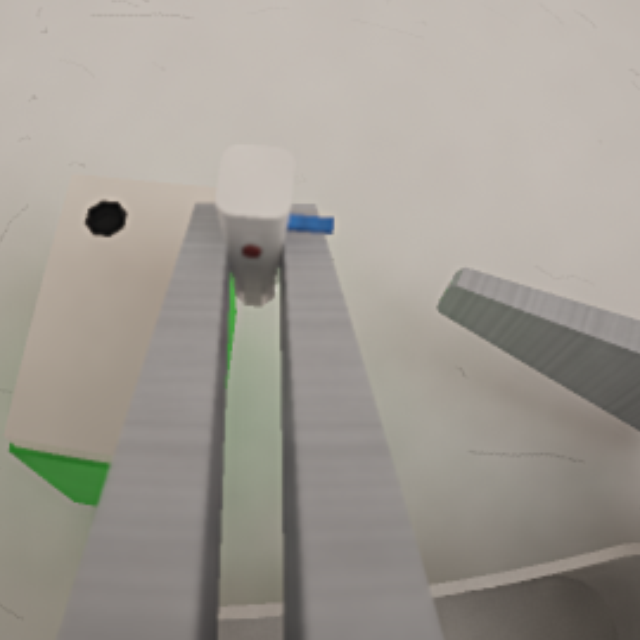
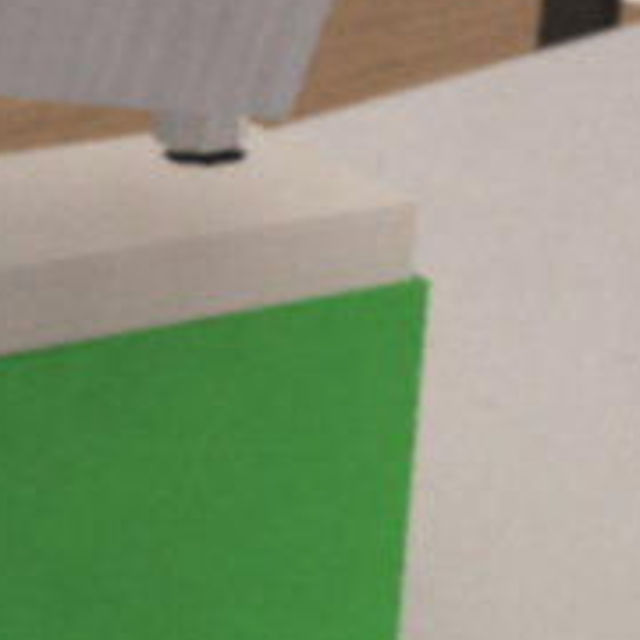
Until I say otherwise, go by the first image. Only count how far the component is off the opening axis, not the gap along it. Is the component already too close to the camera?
Yes
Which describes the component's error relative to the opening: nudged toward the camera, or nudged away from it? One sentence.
It's nudged toward the camera.
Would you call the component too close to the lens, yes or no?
Yes
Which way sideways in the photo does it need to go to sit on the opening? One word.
left
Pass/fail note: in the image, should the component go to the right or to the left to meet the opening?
To the left
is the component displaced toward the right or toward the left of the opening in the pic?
toward the right
